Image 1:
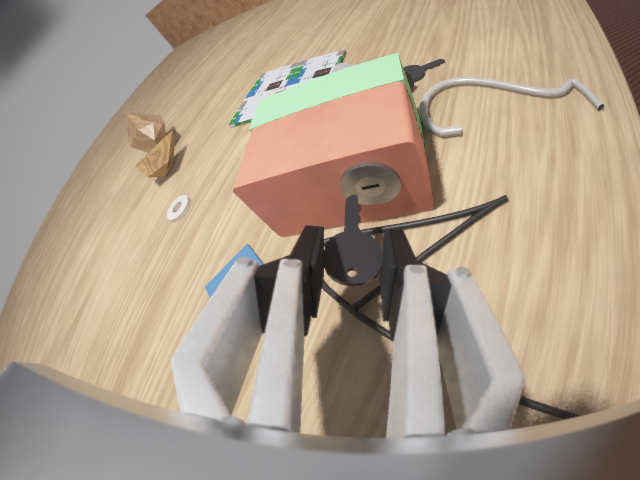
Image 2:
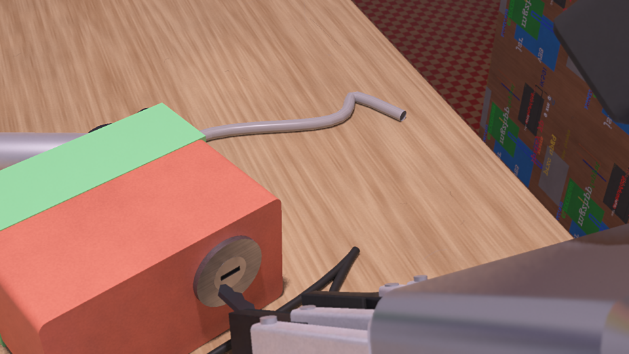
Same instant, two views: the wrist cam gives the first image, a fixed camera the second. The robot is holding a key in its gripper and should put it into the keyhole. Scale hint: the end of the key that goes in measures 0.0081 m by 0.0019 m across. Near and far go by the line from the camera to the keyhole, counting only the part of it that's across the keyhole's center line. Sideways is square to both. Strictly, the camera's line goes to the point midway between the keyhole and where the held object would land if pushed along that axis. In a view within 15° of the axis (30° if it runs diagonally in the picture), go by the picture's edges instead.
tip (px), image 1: (354, 195)
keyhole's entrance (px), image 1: (370, 186)
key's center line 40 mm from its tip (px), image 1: (352, 275)
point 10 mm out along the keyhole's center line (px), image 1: (370, 204)
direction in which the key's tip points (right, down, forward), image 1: [0.08, -0.86, 0.51]
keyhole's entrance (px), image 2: (230, 273)
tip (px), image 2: (222, 286)
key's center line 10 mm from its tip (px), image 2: (239, 302)
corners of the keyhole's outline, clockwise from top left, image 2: (220, 276), (239, 265), (240, 270), (220, 281)
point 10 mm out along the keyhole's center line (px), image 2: (247, 289)
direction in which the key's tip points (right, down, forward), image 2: [-0.67, -0.47, 0.58]
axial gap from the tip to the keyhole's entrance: 5.1 mm
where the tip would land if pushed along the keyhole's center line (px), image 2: (213, 278)
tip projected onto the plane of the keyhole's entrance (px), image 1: (354, 187)

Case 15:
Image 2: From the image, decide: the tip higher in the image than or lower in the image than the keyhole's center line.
lower

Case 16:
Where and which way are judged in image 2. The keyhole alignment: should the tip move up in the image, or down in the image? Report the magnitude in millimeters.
up, 5.2 mm

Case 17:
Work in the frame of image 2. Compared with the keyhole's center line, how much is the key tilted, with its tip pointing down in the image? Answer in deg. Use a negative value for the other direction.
0

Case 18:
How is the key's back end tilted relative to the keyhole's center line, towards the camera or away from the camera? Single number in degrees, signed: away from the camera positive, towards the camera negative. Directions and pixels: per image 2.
0

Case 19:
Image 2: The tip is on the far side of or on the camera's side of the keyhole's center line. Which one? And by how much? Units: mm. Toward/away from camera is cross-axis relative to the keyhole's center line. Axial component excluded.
camera's side, 5.3 mm

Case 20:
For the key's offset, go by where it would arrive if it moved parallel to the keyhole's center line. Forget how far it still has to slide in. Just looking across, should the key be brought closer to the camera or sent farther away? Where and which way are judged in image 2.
farther away

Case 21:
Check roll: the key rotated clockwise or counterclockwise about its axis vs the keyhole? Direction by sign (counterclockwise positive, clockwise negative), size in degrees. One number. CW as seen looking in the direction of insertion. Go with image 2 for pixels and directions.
-22
